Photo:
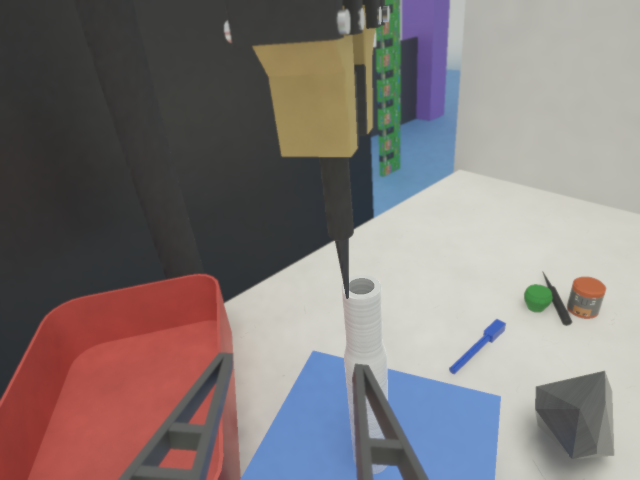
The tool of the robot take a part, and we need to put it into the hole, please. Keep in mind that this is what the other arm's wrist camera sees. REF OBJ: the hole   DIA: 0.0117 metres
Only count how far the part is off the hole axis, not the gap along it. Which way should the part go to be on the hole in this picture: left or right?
right
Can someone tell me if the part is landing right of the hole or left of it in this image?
It's landing left of it.
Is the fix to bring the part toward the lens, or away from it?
Away from the lens, 15.5 mm.
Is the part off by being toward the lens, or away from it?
Toward the lens, 15.5 mm.
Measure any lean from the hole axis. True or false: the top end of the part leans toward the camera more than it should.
True
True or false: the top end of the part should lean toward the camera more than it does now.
False
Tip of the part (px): (347, 297)
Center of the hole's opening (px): (361, 286)
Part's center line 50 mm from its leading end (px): (336, 189)
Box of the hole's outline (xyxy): [347, 278, 374, 294]
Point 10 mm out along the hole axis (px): (360, 267)
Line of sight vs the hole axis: 52°
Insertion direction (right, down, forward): [0.10, 0.85, 0.52]
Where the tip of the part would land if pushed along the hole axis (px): (348, 310)
